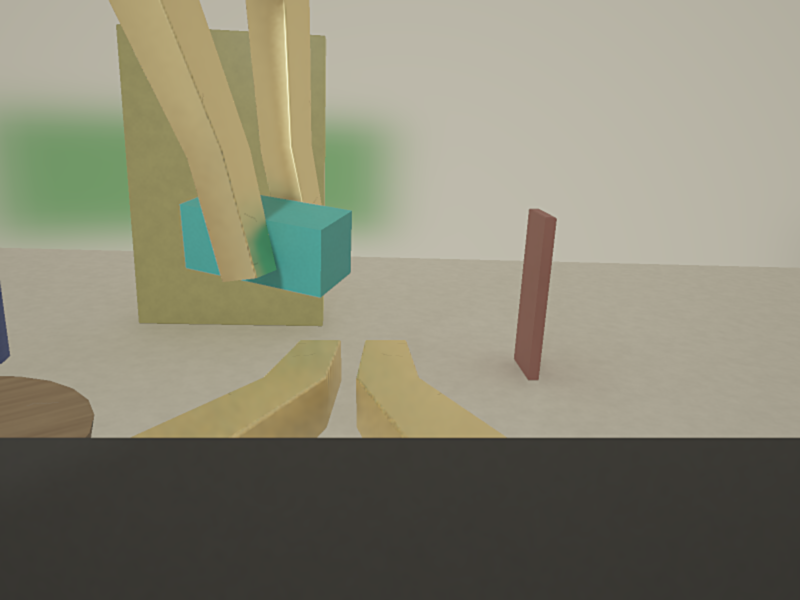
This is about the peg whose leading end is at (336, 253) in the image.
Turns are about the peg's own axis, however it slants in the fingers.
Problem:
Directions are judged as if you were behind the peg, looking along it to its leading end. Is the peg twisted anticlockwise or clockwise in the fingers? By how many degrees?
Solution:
8 deg clockwise

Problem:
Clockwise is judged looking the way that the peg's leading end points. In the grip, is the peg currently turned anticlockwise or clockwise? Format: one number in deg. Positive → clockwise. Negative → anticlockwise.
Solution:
8

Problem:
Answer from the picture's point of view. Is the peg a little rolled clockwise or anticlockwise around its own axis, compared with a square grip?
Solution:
anticlockwise

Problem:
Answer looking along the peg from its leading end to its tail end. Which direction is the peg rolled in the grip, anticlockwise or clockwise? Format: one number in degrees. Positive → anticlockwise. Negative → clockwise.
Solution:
8
